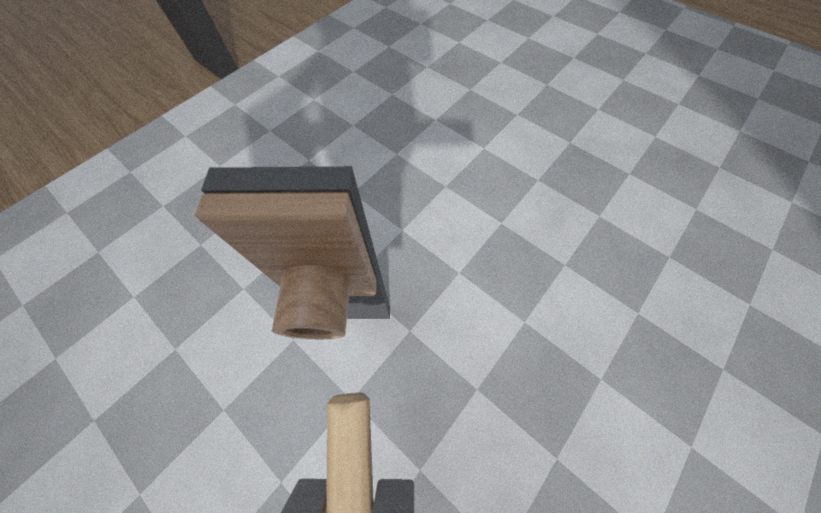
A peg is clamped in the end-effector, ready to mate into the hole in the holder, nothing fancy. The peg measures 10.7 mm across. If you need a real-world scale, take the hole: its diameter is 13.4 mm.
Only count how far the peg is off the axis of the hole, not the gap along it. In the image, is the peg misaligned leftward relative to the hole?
No
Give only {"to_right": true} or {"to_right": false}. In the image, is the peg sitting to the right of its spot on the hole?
{"to_right": true}
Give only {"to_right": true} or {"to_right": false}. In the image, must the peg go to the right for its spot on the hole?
{"to_right": false}
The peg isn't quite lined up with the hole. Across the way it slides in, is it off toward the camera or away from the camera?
toward
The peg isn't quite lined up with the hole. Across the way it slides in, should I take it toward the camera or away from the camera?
away
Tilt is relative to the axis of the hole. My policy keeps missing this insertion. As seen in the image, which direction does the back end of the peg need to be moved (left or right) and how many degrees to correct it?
Left, 6 degrees
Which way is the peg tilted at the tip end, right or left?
Left
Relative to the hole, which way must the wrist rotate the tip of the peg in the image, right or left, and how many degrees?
Right, 6 degrees
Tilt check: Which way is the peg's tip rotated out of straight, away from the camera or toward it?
The tip is rotated 4° toward the camera.
